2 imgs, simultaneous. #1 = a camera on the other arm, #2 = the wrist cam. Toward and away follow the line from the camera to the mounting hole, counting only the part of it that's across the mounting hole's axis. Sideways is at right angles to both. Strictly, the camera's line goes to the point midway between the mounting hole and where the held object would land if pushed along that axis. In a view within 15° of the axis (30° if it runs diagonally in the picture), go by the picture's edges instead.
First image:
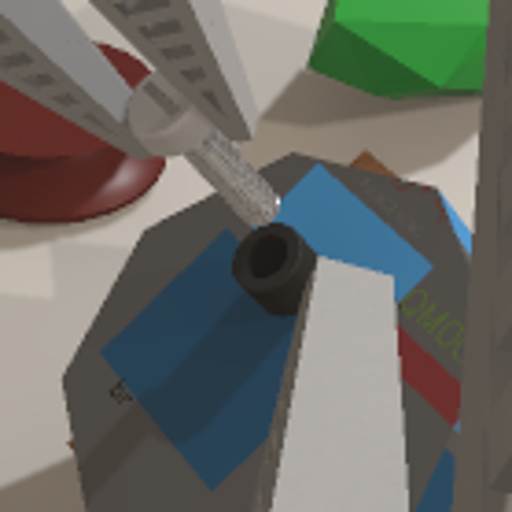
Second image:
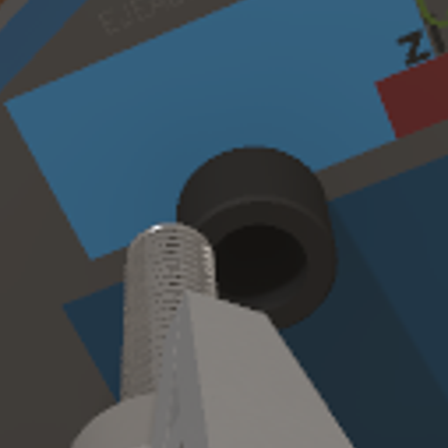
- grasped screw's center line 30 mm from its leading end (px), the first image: (182, 122)
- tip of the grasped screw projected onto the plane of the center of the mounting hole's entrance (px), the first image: (269, 217)
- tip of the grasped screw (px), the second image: (170, 260)
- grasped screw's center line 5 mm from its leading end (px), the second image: (170, 289)
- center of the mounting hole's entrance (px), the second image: (257, 268)
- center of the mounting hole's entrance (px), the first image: (265, 256)
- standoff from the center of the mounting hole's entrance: 3.0 mm

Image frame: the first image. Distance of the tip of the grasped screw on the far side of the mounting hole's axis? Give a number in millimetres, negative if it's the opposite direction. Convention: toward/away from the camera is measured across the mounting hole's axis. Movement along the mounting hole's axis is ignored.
6.3

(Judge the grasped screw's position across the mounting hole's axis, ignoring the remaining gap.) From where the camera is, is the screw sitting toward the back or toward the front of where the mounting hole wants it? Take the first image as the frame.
back
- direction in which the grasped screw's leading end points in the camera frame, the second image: [0.00, -0.54, 0.84]
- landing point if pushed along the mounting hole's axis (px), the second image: (170, 243)
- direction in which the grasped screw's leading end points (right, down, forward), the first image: [0.38, 0.60, 0.71]
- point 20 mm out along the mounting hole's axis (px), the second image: (272, 396)
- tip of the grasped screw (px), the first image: (262, 209)
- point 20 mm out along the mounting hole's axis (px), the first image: (213, 202)
